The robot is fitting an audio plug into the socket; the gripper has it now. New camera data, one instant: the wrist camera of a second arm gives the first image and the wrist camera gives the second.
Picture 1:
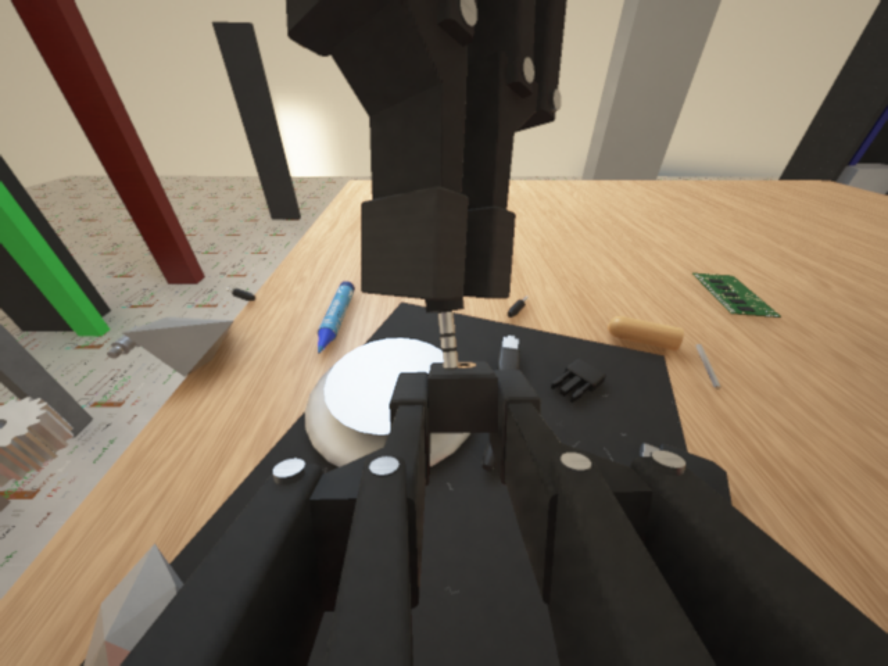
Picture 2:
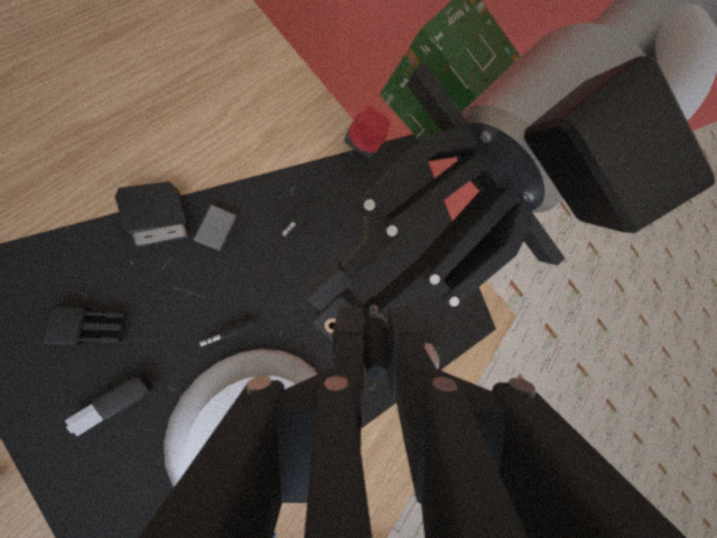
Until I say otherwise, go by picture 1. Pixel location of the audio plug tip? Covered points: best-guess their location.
(451, 369)
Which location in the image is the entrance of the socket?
(463, 365)
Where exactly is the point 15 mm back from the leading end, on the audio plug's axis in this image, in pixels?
(444, 306)
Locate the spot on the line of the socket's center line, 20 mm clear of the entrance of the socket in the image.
(463, 298)
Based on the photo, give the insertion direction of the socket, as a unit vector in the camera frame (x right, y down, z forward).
[0.01, 0.99, 0.10]
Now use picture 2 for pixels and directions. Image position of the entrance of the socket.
(332, 325)
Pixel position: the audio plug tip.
(373, 307)
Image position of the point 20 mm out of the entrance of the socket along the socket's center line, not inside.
(327, 350)
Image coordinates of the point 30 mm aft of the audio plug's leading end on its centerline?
(376, 354)
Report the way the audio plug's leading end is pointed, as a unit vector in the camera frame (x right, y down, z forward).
[0.02, -0.41, 0.91]
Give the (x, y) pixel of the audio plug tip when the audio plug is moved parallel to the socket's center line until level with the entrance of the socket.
(373, 304)
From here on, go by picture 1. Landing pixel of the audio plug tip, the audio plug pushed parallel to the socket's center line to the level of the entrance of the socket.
(451, 382)
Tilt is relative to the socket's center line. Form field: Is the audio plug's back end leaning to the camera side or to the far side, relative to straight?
The back end leans 5° to the far side.
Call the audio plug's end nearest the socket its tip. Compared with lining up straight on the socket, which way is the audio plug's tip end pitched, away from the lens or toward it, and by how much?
Toward the lens, 5°
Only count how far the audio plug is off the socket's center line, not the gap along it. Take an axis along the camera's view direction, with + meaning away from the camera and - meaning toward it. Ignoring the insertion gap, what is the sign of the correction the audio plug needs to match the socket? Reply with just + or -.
+
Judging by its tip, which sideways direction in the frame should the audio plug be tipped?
Left
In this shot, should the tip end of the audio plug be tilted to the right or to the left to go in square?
It should be tilted to the left.
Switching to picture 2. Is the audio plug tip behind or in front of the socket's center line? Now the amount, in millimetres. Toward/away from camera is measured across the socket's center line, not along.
In front, 12.1 mm
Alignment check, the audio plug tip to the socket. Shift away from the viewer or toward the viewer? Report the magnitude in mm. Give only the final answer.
Away, 12.1 mm
